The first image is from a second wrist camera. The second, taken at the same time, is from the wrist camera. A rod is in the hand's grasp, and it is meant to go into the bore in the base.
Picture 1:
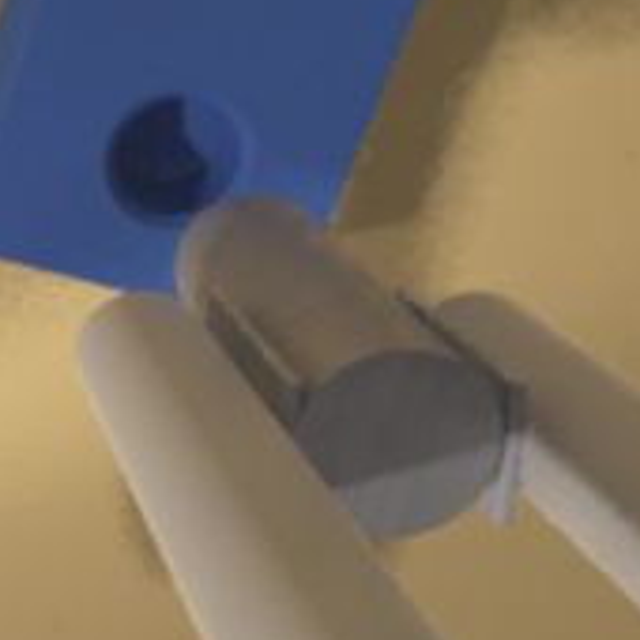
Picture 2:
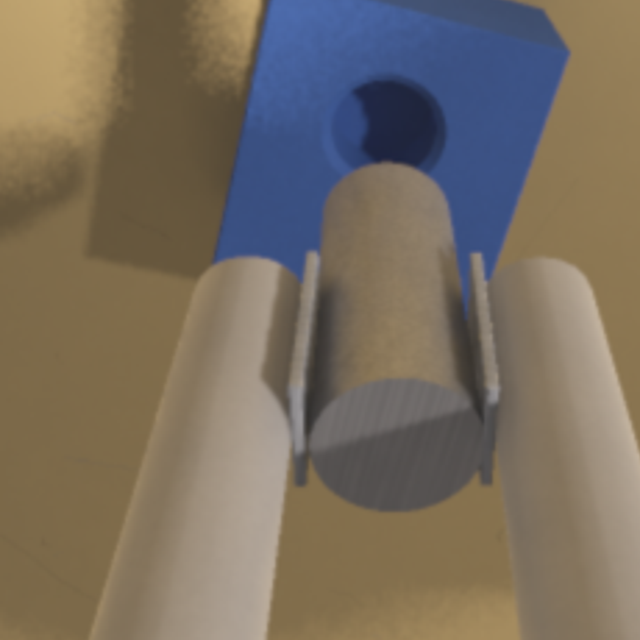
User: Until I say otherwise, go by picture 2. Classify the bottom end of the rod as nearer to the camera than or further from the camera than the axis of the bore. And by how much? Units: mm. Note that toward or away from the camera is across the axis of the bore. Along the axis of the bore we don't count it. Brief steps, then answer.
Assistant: Picture 2: leading end at (386, 220), bore at (384, 133)
Picture 1: leading end at (250, 265), bore at (179, 160)
Let g be the gap along the axis, d the offset away from picture 2's camera, and s the offset to the right in picture 2
s ≈ -0.4 mm
In picture 2 it looks 9.5 mm out along the axis: 0.36 g + 0.93 d = 9.5
In picture 1 it looks 11.8 mm out along the axis: 0.38 g - 0.77 d - 0.51 s = 11.8
Solving: g = 28.7 mm, d = -0.9 mm
So: 0.9 mm nearer
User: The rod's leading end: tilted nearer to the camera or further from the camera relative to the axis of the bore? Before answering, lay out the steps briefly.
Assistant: If it were straight, the rod would be seen about 26° from end-on
It's seen about 30° from end-on
Its rear end leans 30 - 26 = 4° further from the camera, so its leading end points nearer to the camera
So: nearer
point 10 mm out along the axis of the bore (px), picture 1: (200, 189)
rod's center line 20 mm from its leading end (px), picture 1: (318, 348)
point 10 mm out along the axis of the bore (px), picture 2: (386, 162)
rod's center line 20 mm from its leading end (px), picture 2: (391, 324)
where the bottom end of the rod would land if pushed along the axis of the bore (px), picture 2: (381, 128)
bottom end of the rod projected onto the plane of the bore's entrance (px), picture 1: (183, 167)
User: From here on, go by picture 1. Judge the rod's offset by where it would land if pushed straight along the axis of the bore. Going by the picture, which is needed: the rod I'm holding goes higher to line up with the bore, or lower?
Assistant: higher
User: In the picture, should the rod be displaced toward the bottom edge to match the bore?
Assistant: No
